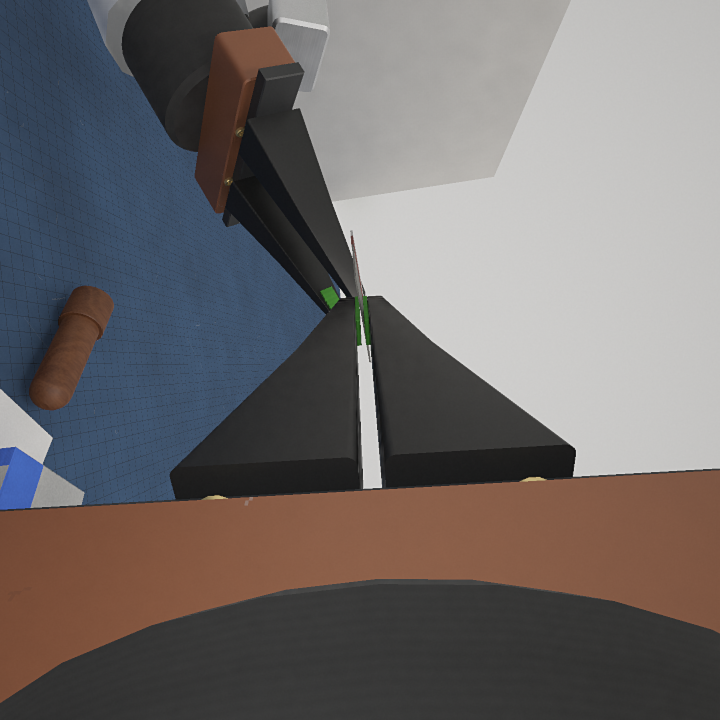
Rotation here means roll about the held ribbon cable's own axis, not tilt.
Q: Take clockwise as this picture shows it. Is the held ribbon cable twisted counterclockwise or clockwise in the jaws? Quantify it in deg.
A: 5.4 degrees counterclockwise
